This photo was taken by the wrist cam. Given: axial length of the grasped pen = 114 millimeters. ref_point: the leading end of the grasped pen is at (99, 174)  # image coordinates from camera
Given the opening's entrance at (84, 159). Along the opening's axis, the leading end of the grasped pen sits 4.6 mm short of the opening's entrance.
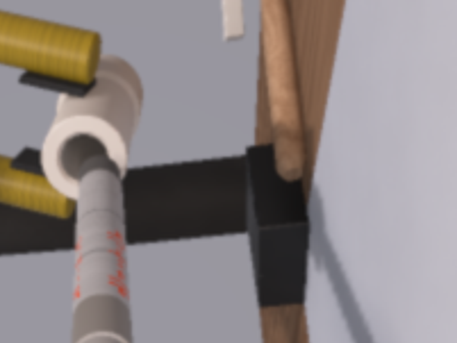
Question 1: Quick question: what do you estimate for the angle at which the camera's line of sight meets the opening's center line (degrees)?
18.7 degrees
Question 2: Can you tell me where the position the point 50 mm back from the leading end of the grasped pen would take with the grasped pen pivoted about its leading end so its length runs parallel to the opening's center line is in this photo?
(80, 253)
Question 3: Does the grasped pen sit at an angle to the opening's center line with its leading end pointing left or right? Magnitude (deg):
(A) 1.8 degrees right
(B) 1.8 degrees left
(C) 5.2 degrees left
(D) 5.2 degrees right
C
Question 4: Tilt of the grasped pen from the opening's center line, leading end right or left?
left
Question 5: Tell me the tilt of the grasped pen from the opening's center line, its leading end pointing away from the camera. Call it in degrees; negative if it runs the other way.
-0.1
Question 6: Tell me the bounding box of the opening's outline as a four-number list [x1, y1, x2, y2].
[60, 135, 108, 183]
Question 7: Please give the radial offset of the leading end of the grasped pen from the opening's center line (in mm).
5.0 mm
